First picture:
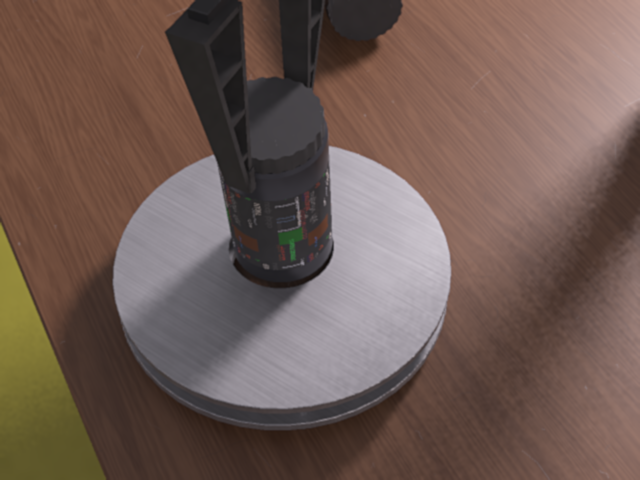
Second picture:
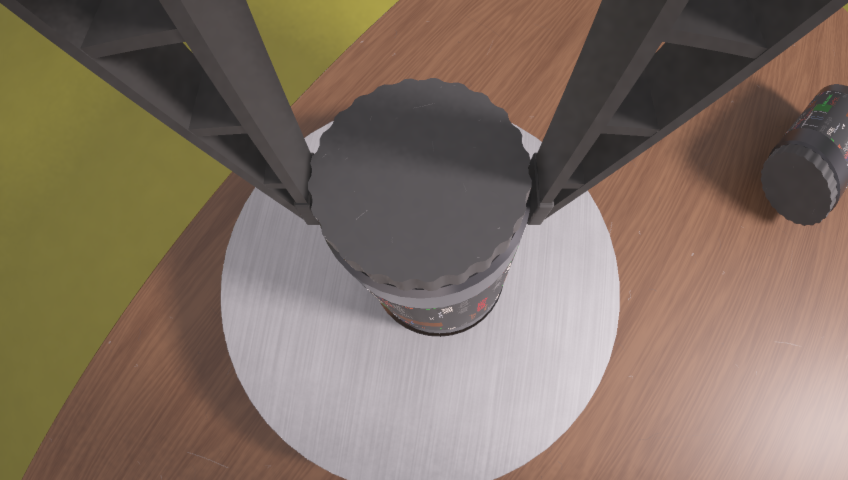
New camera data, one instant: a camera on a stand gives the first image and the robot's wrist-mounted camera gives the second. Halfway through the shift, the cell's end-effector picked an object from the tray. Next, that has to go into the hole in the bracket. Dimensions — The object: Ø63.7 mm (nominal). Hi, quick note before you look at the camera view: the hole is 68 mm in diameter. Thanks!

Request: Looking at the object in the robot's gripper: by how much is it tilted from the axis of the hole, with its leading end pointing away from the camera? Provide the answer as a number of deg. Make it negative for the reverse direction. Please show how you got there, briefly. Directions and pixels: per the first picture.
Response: If it were straight, the object would be seen about 39° from end-on
It's seen about 35° from end-on
Its rear end leans 39 - 35 = 4° toward the camera, so its leading end points away from the camera
Answer: 4
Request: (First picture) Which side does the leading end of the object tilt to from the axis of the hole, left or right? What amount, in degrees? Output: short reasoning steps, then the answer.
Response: Leading end at x=283, y=242
50 mm back along its center line: x=277, y=194
If it were straight, that would be at x=280, y=189
The difference has a component of 3.1 px left
At about 1.67 px/mm, that's 3.1 / 1.67 = 1.9 mm
Its rear end leans asin(1.9 / 50) = 2° that way, so its leading end points right
Answer: 2° right
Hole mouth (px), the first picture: x=281, y=246
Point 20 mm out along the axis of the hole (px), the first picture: x=280, y=226
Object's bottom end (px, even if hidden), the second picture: x=440, y=270
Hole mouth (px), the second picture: x=438, y=270
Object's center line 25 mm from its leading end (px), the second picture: x=437, y=257
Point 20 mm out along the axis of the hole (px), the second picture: x=439, y=260
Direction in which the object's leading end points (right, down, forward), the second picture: [0.08, 0.28, 0.96]
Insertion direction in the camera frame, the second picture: [0.00, 0.29, 0.96]
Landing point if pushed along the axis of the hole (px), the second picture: x=440, y=271
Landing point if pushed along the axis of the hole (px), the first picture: x=283, y=245
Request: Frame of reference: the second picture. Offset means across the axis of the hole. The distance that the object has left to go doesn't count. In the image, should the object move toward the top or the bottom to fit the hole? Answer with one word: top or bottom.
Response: top
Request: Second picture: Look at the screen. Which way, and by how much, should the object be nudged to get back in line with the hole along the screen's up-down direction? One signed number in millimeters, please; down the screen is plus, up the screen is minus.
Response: -0.9 mm
